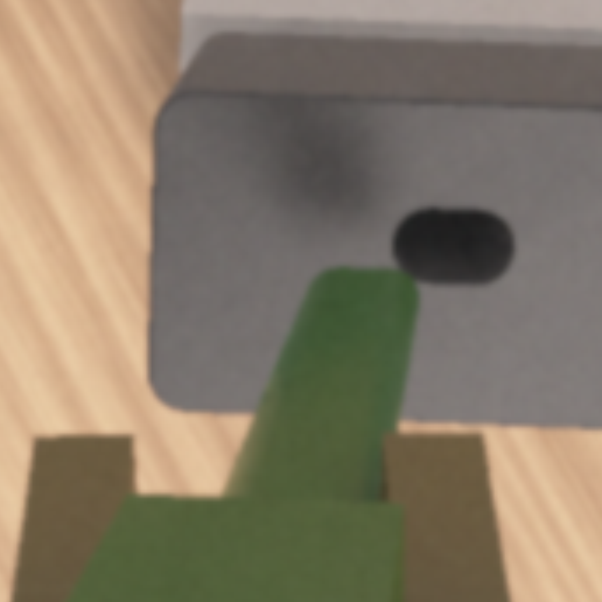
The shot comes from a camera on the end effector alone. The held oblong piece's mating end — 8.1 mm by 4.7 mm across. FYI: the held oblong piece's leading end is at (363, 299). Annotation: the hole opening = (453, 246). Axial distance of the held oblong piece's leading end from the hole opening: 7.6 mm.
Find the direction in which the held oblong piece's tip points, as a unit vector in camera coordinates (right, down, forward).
[0.14, -0.21, 0.97]

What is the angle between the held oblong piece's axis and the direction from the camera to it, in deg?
15.1°

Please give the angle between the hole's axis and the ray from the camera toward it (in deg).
12.1°

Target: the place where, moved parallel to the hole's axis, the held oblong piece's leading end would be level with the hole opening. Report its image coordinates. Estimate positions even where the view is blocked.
(359, 277)

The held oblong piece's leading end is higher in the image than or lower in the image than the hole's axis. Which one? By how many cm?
lower, 0.2 cm

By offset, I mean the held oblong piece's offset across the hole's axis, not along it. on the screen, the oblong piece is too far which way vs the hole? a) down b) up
a

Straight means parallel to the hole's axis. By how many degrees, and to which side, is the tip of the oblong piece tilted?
6.2° to the right

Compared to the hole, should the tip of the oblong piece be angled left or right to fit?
Left.

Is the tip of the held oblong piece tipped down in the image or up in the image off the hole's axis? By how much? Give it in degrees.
up, 1.8°

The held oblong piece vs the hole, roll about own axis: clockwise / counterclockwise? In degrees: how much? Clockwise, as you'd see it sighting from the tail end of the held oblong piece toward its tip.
counterclockwise, 2.5°

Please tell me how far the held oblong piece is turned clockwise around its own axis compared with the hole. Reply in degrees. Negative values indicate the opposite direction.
-2.5
